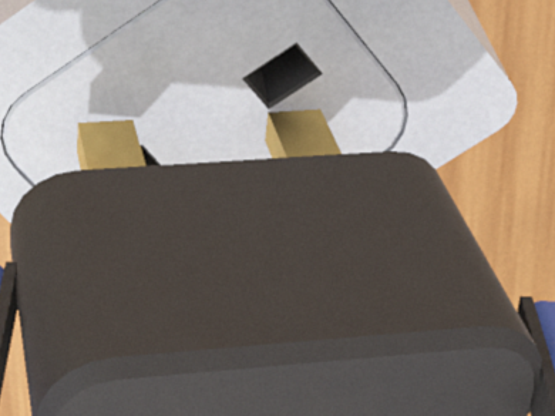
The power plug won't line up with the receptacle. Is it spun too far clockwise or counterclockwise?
It's spun 40° too far clockwise.
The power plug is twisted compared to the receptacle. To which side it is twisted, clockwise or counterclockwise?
Clockwise
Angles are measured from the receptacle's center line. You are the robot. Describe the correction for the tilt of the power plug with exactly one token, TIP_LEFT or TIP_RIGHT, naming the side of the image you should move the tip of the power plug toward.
TIP_RIGHT
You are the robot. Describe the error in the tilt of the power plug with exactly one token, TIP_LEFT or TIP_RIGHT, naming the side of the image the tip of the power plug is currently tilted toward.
TIP_LEFT
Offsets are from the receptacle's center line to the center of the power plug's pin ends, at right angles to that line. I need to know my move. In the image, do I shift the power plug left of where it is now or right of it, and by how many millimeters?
Right of it, 1 mm
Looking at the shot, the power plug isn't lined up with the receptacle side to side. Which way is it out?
Left
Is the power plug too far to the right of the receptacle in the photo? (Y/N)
N
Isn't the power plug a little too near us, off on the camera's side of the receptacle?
Yes
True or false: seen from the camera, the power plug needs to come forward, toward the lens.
False
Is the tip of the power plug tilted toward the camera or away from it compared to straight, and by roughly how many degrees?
Toward the camera, 3°
